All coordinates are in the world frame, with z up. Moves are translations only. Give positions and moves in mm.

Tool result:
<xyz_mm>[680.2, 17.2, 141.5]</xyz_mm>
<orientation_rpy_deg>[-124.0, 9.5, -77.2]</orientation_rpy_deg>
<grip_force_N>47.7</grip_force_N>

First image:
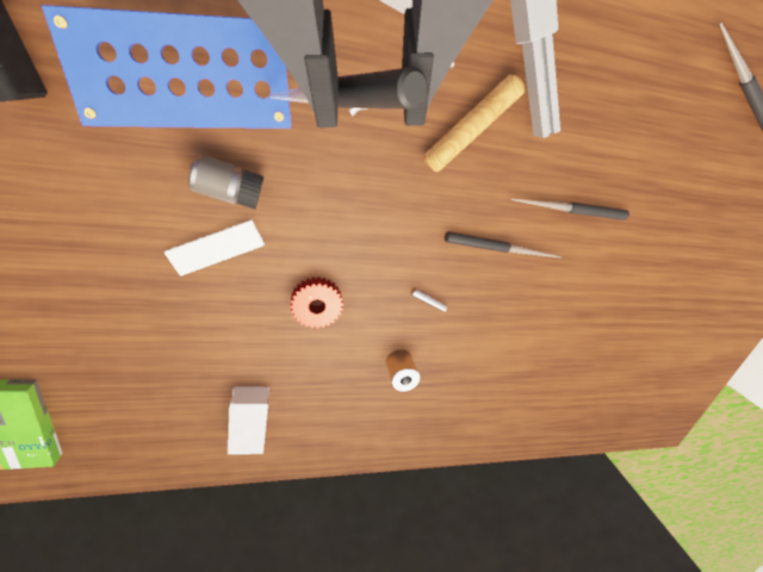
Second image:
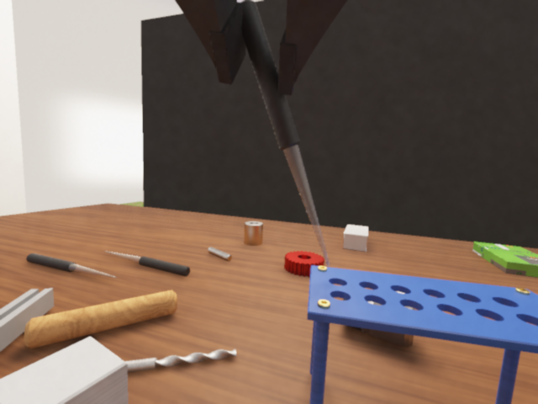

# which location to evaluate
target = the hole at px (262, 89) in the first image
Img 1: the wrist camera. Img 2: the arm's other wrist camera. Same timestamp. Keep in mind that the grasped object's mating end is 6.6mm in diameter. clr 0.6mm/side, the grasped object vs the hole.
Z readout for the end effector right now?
141.5
